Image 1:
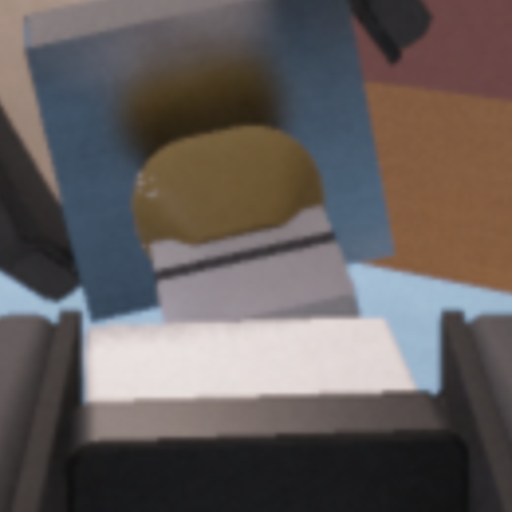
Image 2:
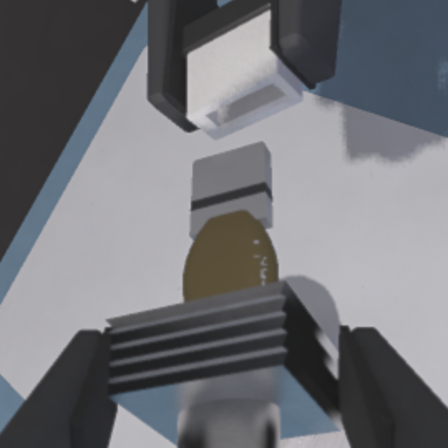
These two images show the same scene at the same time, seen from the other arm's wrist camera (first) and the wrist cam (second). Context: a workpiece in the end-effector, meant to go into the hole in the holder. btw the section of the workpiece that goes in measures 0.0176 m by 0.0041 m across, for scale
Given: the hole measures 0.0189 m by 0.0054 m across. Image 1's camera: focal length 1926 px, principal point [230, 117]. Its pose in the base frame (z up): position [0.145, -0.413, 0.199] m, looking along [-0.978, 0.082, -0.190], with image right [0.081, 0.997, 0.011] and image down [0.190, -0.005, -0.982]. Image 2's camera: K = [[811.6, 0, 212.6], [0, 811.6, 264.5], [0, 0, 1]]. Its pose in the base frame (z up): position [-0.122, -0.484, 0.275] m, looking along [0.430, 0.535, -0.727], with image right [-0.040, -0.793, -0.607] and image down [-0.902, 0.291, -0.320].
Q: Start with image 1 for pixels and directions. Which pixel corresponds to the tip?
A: [265, 333]

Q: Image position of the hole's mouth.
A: [237, 388]

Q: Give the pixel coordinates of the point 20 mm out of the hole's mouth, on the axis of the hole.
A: [219, 308]

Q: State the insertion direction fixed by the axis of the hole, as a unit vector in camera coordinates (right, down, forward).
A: [0.08, 0.24, -0.97]

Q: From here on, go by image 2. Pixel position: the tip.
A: [231, 155]

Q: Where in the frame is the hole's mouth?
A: [244, 108]

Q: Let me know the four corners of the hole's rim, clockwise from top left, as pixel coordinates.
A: [204, 118], [272, 86], [285, 98], [218, 129]

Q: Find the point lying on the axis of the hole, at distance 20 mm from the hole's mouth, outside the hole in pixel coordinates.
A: [246, 181]

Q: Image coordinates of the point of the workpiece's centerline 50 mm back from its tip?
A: [229, 355]

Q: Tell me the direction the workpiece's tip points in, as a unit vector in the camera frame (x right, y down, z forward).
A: [0.02, -0.84, 0.54]

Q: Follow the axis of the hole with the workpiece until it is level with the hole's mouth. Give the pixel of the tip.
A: [230, 113]

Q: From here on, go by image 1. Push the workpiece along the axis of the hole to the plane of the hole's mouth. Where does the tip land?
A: [279, 382]

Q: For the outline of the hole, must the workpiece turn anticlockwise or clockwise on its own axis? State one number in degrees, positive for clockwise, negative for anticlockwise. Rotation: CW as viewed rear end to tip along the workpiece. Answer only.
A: -12

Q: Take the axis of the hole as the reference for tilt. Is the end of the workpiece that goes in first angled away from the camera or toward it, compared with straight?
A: away

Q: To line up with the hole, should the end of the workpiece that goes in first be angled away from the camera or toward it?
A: toward

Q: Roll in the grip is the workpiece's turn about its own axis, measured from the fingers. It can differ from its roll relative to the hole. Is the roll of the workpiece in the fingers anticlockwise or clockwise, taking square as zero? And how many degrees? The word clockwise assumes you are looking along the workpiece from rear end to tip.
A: anticlockwise, 25 degrees

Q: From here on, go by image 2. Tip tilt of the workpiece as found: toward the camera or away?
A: As found, the tip is tilted 5° away from the camera.

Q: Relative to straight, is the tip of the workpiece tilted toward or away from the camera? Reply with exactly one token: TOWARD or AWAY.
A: AWAY
